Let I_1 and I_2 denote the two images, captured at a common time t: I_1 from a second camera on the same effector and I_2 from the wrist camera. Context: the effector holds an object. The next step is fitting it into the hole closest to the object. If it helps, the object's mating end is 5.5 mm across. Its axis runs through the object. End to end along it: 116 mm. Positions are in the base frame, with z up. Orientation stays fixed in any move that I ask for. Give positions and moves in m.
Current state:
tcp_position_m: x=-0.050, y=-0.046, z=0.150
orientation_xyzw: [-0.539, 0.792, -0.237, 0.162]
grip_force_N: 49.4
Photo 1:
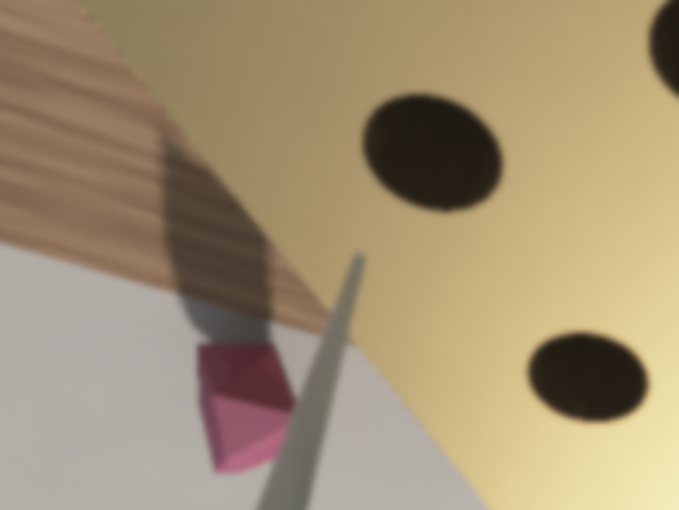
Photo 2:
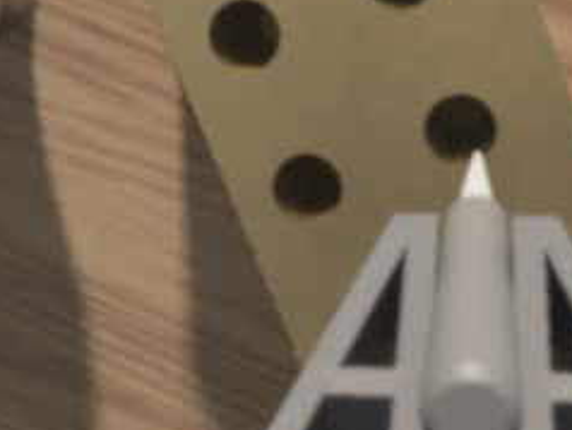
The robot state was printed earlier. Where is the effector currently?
x=-0.050, y=-0.046, z=0.150
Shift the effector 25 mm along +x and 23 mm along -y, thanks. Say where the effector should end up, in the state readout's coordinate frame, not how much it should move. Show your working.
Now at x=-0.050, y=-0.046, z=0.150
Move by x=0.025, y=-0.023, z=0.000
x: -0.050 + 0.025 = -0.025
y: -0.046 - 0.023 = -0.069
z: 0.150 + 0.000 = 0.150
So: x=-0.025, y=-0.069, z=0.150
